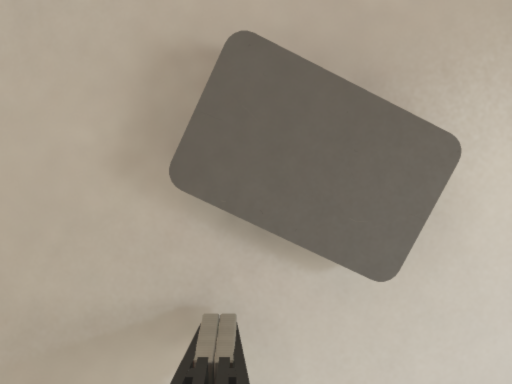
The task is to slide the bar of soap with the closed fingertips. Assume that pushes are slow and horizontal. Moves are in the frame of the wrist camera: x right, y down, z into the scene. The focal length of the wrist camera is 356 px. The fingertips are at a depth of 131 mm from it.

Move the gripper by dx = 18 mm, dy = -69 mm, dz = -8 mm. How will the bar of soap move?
It slides, and turns clockwise by about 30° (seen from above).

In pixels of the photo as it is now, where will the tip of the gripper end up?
(270, 143)

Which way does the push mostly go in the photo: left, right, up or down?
up

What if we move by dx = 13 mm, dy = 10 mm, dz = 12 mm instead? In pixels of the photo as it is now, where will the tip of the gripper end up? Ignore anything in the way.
(256, 346)
